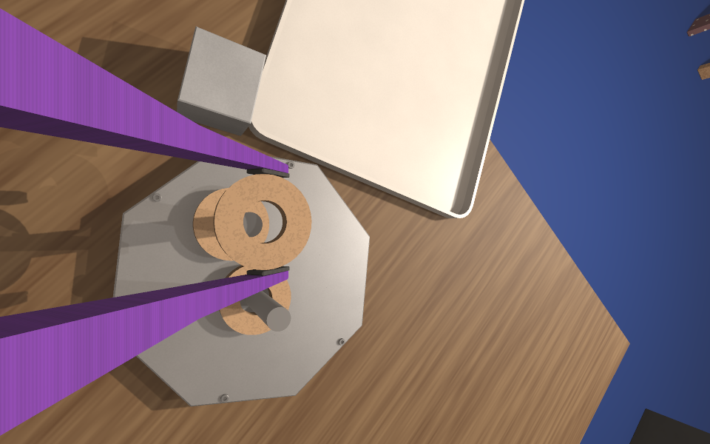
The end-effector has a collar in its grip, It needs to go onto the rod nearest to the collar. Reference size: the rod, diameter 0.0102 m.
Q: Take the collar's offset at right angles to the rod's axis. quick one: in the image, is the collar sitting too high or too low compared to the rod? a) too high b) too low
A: a

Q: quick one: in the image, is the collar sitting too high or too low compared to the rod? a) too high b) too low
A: a

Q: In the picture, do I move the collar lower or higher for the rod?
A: Move it lower in the picture.

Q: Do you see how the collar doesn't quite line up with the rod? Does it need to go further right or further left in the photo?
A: It needs to go further left.
